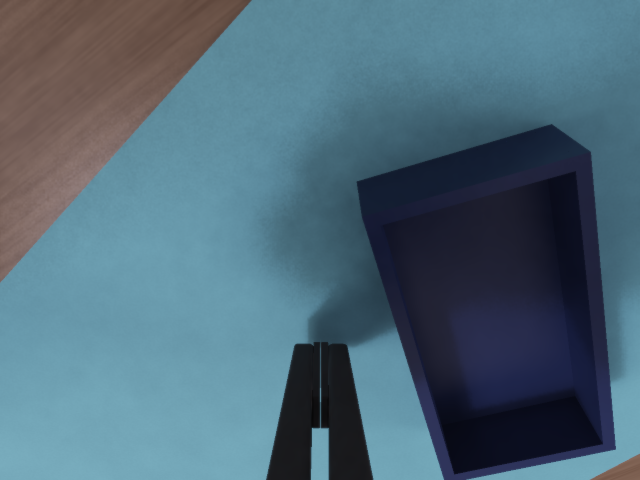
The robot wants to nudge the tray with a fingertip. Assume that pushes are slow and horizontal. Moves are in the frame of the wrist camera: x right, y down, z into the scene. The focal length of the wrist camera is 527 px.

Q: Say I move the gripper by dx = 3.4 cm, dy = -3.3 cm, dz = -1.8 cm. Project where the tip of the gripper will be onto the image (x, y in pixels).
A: (429, 262)

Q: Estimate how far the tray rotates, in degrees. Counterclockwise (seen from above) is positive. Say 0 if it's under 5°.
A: -26
